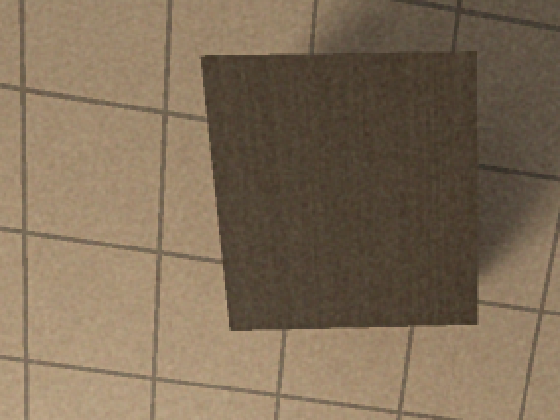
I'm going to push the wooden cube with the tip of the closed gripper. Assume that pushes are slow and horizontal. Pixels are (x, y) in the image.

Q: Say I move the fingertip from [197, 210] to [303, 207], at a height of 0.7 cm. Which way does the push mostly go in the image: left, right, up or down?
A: right

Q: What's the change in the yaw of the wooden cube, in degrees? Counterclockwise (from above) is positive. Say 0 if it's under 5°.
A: 0
